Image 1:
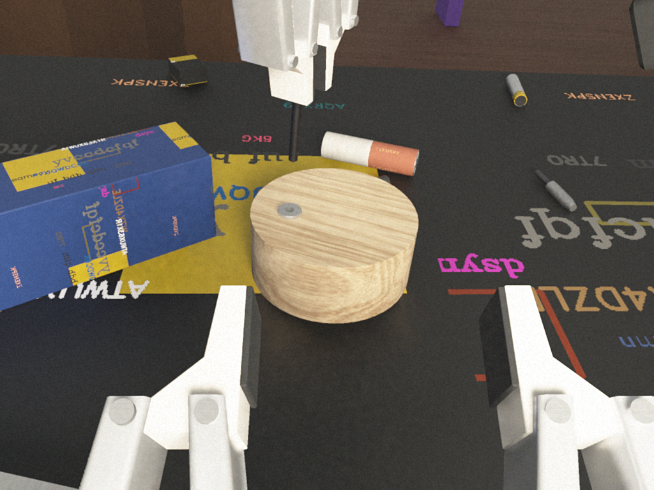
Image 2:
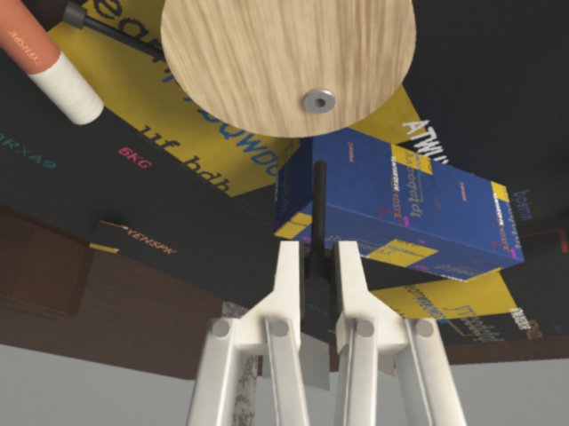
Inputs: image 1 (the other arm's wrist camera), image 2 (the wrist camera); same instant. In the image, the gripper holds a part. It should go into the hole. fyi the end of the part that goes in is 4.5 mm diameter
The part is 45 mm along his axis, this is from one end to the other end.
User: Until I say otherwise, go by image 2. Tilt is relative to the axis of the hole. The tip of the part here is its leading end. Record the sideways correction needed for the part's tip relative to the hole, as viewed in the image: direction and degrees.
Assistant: Left, 2°

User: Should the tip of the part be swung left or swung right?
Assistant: It should be swung left.

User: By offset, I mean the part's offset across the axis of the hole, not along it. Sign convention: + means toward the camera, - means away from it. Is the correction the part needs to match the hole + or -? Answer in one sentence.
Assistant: The correction is -.

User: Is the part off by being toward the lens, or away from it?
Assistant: Toward the lens, 1 mm.

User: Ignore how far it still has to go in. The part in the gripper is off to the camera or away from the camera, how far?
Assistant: To the camera, 1 mm.
